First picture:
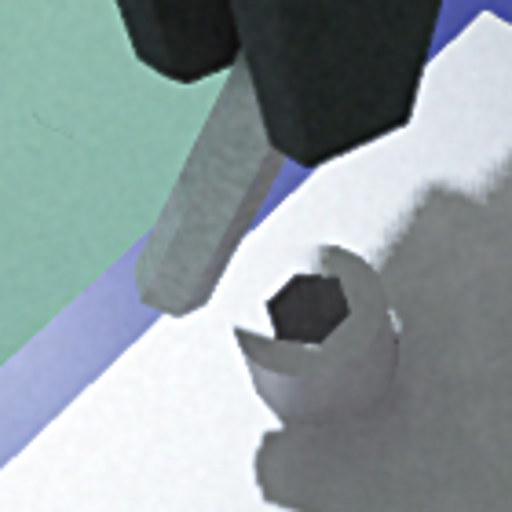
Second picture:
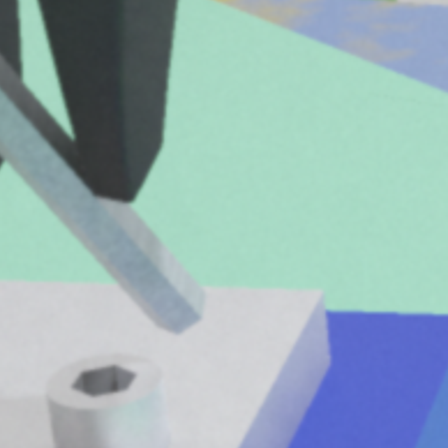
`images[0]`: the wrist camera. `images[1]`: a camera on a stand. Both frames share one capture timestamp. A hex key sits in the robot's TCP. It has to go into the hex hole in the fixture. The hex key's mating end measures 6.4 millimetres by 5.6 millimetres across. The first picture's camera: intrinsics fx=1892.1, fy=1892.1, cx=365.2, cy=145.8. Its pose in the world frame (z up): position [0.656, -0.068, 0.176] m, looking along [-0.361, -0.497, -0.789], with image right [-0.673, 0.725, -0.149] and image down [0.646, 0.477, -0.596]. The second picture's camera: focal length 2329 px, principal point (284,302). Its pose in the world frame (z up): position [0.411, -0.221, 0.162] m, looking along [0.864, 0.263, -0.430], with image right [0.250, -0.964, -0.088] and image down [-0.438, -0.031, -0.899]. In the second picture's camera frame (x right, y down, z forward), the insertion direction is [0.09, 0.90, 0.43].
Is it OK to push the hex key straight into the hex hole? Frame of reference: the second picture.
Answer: No. Tilt the hex key's back end 25° right and 24° away from the camera, pivoting on its tip. Shift the hex key 9.2 mm left and 4.2 mm towards the camera. Then guide it straight in.
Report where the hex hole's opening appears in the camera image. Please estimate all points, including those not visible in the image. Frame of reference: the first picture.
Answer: (307,308)
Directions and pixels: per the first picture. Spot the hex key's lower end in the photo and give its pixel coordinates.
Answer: (168,291)
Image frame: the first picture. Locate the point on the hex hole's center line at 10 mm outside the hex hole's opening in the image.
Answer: (284,237)
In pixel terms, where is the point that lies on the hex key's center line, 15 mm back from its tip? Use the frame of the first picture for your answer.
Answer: (236,157)
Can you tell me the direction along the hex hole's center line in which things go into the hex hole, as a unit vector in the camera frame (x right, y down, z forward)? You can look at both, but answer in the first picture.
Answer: [0.15, 0.60, 0.79]
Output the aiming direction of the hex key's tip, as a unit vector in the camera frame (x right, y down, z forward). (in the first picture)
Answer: [-0.40, 0.69, 0.60]
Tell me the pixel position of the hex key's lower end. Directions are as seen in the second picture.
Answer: (183,312)
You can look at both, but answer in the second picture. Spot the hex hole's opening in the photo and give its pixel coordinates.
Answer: (104,380)
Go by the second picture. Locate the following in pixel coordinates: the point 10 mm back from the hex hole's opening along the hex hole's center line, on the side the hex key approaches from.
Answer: (92,294)
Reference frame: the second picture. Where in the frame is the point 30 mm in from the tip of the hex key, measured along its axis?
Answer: (35,145)
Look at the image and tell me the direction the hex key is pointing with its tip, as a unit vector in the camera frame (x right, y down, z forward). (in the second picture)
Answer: [0.44, 0.54, 0.72]
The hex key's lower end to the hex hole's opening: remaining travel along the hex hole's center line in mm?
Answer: 4.7 mm
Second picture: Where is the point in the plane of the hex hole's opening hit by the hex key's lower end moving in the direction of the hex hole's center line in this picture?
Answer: (188,351)
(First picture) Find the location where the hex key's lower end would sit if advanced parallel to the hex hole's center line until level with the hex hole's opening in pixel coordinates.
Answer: (181,323)
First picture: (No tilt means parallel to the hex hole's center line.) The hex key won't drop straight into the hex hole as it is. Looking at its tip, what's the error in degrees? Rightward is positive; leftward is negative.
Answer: -34°
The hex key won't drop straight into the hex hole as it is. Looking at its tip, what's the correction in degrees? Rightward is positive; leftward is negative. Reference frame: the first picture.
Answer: +34°
